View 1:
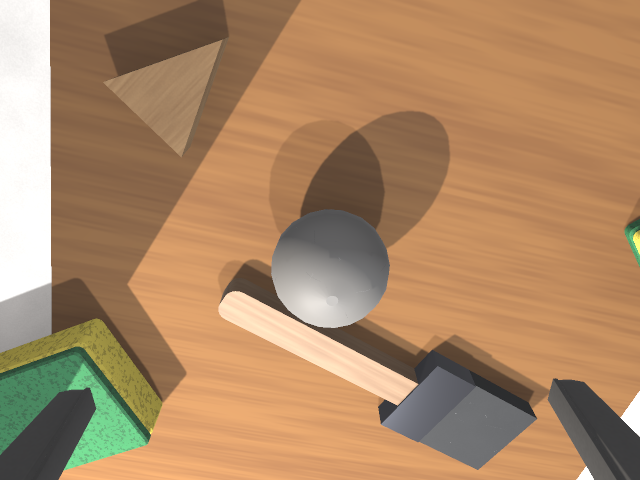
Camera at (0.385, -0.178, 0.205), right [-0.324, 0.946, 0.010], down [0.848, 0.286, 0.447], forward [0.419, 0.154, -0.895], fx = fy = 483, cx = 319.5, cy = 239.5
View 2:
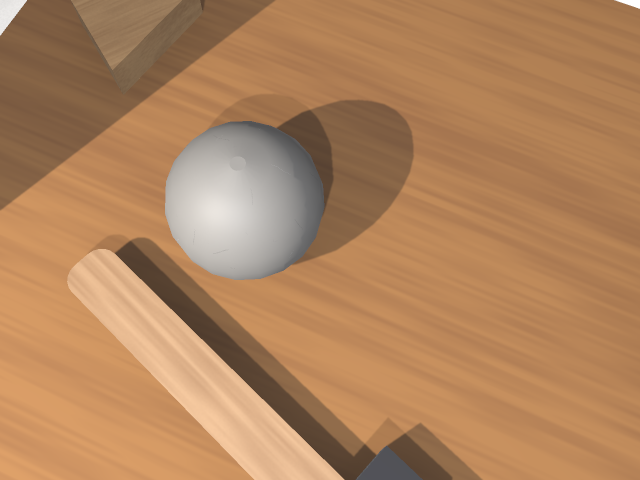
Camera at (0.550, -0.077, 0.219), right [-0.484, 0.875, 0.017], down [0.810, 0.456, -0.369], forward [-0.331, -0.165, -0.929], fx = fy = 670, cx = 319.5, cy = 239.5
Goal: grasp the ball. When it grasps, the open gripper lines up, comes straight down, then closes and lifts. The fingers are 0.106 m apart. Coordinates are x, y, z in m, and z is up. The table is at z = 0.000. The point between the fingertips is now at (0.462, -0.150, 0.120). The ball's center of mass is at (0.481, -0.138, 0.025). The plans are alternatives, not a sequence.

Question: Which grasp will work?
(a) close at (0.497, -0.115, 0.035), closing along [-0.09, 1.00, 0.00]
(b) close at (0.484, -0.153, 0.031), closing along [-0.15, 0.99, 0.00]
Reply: (b)

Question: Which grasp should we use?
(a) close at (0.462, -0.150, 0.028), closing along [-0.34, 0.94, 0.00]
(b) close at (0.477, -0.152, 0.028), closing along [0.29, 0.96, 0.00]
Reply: (b)

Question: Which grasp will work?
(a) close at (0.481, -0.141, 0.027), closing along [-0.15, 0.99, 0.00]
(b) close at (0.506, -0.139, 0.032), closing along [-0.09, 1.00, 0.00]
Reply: (a)
